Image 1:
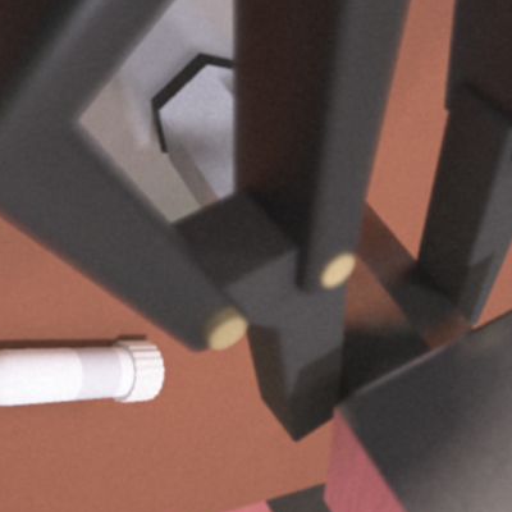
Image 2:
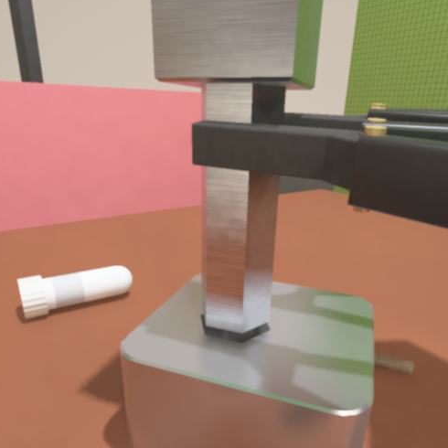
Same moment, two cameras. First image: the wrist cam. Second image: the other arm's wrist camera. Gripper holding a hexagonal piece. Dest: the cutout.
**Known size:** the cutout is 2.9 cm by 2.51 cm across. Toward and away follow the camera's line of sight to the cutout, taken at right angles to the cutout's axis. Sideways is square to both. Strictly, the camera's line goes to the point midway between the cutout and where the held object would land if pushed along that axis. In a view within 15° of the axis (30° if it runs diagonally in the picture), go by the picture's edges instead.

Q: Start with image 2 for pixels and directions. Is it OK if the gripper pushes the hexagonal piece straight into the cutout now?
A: Yes. It's lined up and straight, so slide it straight in.
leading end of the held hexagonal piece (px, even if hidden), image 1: x=212, y=116
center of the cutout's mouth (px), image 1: x=207, y=109
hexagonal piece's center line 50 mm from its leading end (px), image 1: x=324, y=266
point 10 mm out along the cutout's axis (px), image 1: x=226, y=134
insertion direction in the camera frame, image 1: [-0.50, -0.73, 0.46]
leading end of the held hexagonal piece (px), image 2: x=234, y=315
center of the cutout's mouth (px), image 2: x=234, y=322
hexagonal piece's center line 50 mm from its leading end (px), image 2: x=238, y=191
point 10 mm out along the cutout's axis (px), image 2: x=235, y=300
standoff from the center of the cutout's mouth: 2.9 mm
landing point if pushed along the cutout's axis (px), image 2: x=234, y=322
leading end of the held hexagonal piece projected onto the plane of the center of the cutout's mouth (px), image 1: x=207, y=109
